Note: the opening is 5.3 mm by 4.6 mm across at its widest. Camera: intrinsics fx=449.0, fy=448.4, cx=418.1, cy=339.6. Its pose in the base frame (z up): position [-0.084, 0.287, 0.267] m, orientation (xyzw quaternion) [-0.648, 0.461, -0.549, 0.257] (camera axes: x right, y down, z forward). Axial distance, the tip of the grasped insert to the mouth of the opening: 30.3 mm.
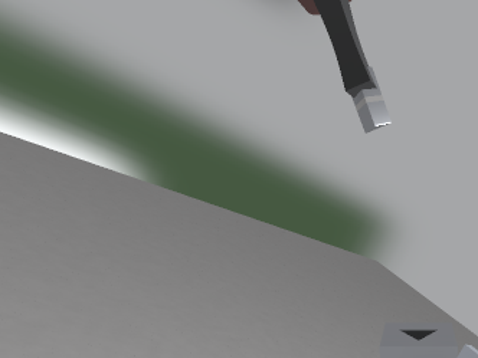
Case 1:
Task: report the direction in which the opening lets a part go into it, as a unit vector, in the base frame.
[0.00, -0.47, -0.88]
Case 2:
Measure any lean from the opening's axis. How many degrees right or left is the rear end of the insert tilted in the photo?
20° left.
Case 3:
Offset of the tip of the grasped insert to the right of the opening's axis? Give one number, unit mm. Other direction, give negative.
-5.9
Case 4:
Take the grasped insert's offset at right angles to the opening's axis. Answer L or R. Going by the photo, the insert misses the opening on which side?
L
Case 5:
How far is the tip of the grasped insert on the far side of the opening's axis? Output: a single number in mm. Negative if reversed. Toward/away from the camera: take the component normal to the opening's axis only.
10.5
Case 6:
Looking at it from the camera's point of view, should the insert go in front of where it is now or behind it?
front
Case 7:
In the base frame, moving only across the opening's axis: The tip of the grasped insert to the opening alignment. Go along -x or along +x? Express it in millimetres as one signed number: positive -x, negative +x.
10.4
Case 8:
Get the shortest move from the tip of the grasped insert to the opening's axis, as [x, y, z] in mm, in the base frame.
[-10.4, -5.4, 2.9]
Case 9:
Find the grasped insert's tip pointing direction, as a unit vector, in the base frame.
[0.01, -0.75, -0.66]
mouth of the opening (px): [418, 333]
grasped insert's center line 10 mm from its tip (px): [352, 57]
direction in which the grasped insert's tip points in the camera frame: [0.35, 0.88, 0.32]
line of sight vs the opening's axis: 72°
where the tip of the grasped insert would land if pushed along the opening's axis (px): [382, 316]
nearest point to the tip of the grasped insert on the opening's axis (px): [418, 117]
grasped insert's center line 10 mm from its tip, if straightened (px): [375, 53]
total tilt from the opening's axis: 20°
